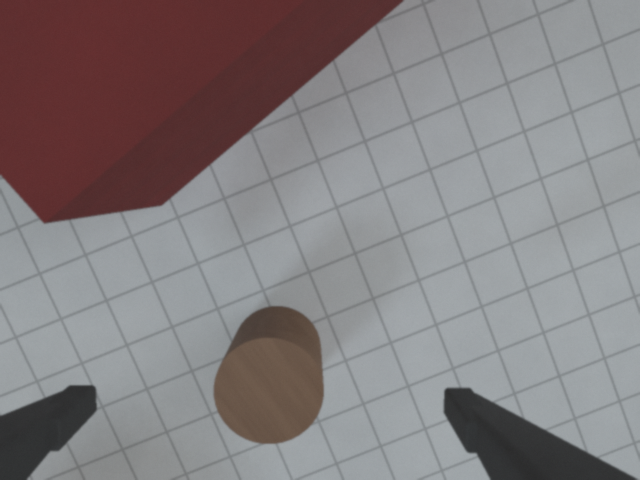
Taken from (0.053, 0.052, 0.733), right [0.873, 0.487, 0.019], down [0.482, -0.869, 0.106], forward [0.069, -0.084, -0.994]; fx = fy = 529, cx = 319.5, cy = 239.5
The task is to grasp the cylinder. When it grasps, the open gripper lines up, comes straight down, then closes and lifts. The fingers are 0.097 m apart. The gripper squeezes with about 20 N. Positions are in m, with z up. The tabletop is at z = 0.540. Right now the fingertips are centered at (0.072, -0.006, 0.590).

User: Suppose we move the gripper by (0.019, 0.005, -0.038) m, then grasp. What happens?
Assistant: It's held firmly, and lifts cleanly.
